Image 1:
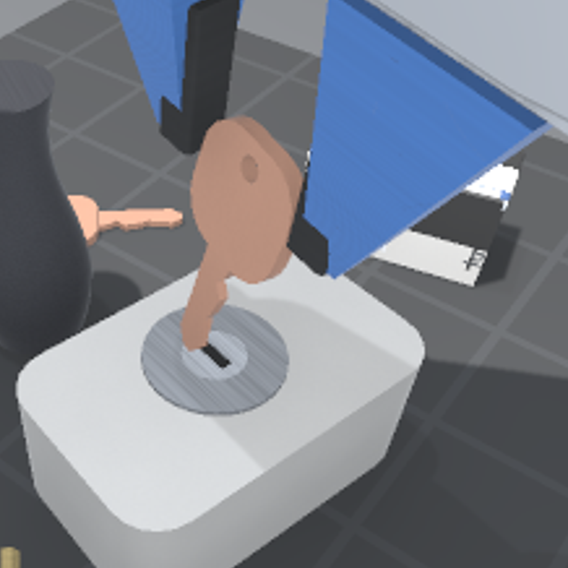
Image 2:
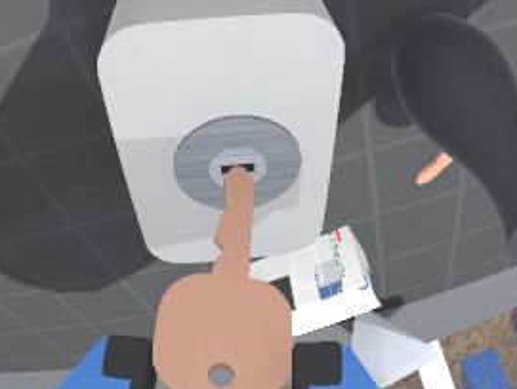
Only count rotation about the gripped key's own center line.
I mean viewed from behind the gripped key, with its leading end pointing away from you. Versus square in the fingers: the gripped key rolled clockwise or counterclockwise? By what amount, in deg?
6.8° clockwise

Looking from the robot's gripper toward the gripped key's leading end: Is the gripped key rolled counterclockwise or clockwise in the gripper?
clockwise
